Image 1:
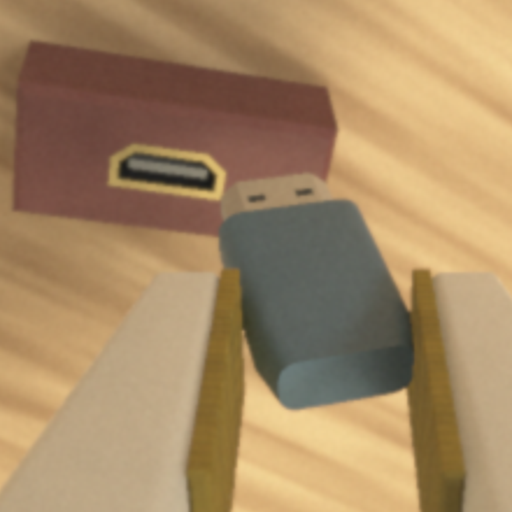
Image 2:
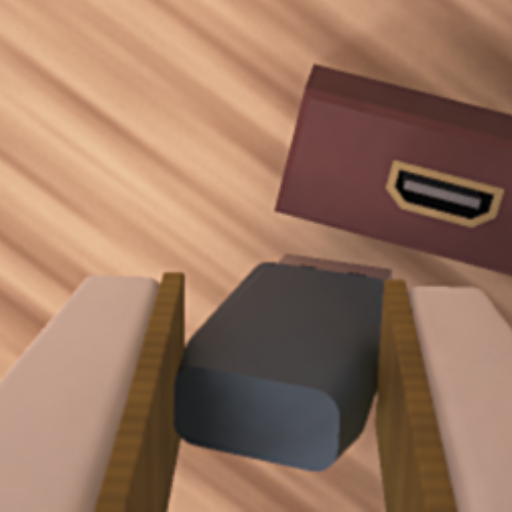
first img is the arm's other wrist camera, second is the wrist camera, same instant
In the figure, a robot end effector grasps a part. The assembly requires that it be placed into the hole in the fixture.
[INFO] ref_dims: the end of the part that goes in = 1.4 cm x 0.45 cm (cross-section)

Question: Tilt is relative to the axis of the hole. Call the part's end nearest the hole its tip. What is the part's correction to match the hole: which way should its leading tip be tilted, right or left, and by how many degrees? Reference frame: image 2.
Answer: Left, 8 degrees
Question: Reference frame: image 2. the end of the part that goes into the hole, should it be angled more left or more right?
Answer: left
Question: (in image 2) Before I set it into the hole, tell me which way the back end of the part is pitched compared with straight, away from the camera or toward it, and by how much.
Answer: Toward the camera by 8°
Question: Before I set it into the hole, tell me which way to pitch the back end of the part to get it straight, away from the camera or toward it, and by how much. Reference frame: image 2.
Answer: Away from the camera by 8°
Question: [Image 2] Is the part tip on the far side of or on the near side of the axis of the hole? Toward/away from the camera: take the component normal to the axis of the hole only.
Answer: Far side
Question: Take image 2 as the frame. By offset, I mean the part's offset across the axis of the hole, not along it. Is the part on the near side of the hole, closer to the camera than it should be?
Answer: No
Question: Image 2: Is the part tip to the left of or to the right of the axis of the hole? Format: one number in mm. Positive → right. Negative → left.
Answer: -14.7
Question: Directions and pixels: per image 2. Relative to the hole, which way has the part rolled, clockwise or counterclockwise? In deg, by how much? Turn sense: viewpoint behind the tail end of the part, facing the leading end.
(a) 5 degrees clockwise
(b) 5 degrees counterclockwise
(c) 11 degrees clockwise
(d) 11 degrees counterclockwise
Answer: d
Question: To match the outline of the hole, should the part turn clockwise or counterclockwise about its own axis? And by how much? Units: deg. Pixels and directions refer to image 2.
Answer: Clockwise, 11 degrees
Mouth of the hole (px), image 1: [168, 171]
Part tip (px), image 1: [273, 191]
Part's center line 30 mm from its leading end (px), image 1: [333, 343]
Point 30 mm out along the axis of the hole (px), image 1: [164, 282]
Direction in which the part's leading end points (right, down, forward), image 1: [-0.26, -0.68, 0.69]
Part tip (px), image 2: [337, 277]
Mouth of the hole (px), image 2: [442, 196]
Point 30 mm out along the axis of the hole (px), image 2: [462, 298]
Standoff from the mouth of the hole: 17.5 mm
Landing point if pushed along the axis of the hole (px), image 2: [343, 222]
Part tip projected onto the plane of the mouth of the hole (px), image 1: [265, 133]
